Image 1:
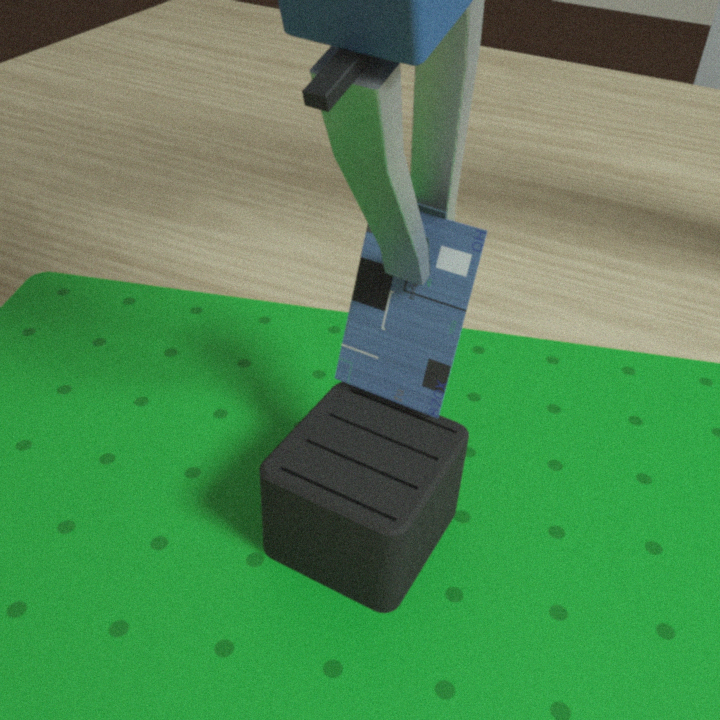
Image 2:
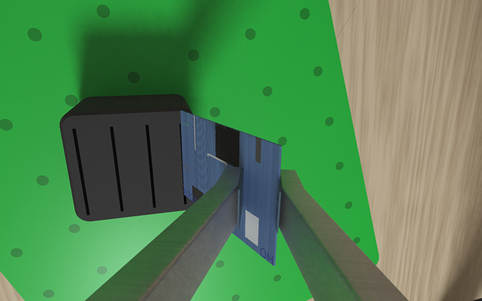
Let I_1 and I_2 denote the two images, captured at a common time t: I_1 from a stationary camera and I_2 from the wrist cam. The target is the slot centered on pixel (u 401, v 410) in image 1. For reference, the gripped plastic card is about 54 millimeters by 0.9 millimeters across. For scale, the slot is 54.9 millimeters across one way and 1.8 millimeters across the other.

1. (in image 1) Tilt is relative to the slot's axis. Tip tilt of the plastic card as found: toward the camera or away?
As found, the tip is tilted 20° toward the camera.

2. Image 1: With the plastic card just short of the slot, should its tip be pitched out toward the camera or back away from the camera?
Back away from the camera

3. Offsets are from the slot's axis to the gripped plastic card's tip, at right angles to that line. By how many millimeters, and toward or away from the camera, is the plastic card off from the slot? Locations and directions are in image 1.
3.4 mm away from the camera.

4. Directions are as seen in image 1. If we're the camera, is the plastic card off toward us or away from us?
away from us

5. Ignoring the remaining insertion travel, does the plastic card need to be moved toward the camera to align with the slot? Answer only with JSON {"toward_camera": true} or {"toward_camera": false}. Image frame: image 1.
{"toward_camera": true}

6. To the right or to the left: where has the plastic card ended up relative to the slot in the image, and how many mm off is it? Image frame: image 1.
To the left, 8.2 mm

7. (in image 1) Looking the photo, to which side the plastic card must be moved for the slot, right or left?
Right

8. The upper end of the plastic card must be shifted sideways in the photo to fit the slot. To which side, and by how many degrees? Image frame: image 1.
Left, 8°

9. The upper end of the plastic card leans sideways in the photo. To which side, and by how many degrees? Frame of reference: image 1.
Right, 8°

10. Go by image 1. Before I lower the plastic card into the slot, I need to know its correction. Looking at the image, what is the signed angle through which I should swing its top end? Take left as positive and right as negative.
8°
